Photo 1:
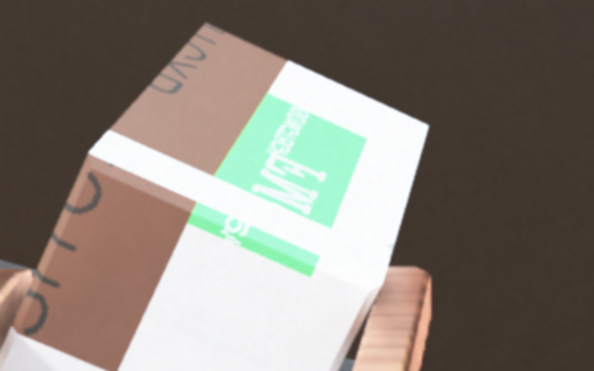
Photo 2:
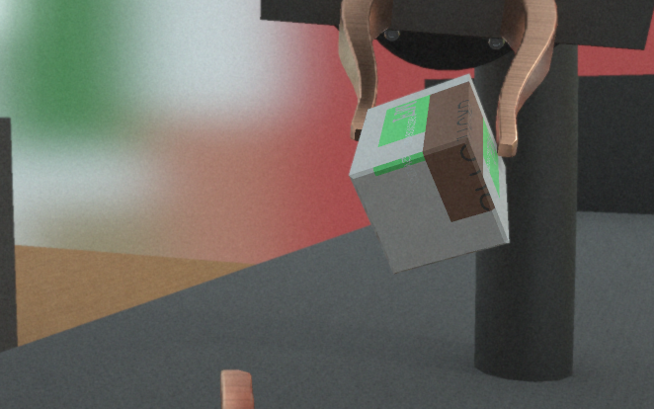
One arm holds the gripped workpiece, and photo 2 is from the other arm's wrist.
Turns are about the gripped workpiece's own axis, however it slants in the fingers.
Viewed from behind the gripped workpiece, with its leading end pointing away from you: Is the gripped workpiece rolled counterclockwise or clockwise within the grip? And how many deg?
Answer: Clockwise, 27°
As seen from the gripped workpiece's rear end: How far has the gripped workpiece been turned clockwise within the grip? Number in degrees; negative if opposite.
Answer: 27
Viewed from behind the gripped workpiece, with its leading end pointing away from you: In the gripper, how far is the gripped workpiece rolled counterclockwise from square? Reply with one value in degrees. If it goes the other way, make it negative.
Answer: -27
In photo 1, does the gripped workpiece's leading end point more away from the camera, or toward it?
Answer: Away
